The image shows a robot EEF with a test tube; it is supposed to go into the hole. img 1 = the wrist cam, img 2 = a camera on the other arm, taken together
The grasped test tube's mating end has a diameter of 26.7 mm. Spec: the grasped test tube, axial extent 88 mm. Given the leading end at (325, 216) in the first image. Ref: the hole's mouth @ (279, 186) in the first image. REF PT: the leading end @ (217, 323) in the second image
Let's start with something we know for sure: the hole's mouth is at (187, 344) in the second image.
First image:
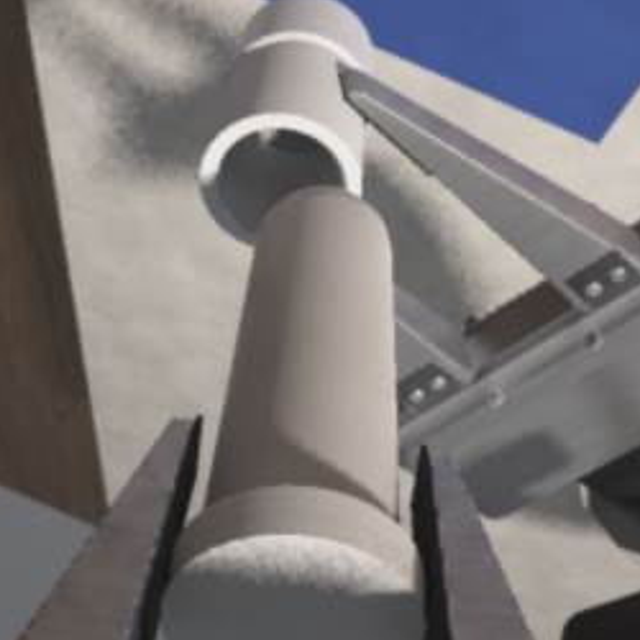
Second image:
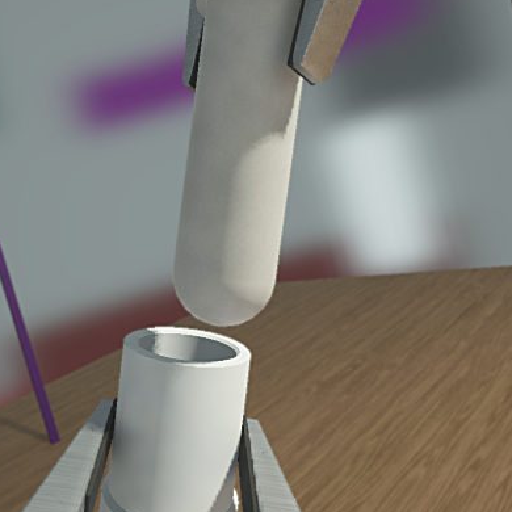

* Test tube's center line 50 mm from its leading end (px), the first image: (311, 393)
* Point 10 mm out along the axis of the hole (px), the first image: (274, 212)
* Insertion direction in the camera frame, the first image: [0.05, -0.43, 0.90]
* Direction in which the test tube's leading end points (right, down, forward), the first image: [0.04, -0.43, 0.90]
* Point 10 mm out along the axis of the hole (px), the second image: (191, 308)
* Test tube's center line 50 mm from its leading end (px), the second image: (242, 133)
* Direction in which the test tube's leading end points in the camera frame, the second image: [-0.13, 0.99, 0.03]
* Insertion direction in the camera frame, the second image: [-0.12, 0.99, 0.03]
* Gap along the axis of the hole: 8.6 mm
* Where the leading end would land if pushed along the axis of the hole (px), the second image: (213, 355)
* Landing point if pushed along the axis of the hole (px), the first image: (328, 194)
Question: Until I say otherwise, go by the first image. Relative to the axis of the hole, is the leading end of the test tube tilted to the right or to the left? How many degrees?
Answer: Left, 1°
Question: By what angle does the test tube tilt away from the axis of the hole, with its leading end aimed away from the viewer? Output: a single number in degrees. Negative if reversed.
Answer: 0
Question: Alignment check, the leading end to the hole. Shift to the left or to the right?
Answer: Left
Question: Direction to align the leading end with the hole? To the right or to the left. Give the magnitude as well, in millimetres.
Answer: Left, 10.7 mm
